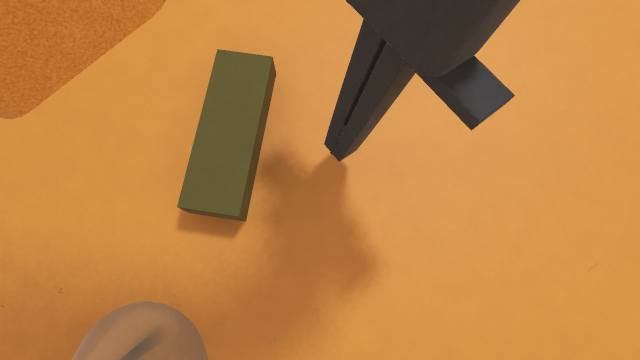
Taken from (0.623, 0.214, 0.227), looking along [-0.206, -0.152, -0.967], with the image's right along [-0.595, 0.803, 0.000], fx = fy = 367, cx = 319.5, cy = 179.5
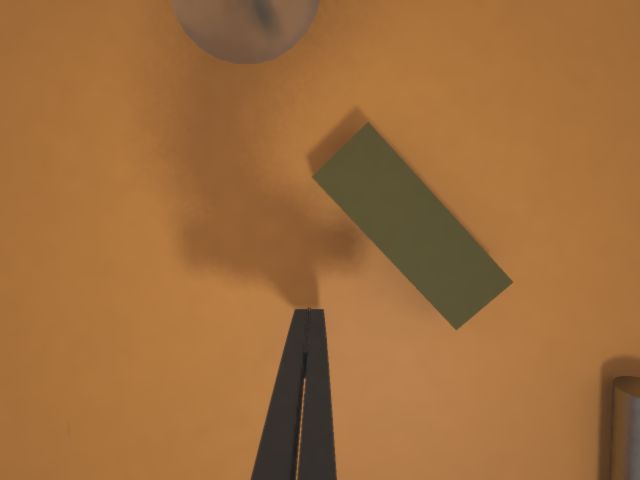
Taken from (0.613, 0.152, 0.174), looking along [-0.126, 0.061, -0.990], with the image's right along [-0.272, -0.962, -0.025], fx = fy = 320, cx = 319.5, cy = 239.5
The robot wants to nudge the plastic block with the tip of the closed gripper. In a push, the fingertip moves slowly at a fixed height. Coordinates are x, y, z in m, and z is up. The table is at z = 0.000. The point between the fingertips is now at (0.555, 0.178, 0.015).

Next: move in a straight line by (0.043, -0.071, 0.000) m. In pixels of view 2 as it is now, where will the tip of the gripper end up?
(425, 202)

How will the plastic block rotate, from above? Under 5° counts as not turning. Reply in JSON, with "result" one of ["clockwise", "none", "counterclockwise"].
{"result": "clockwise"}

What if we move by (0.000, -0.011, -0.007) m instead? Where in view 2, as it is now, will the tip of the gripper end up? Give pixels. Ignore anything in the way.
(329, 309)
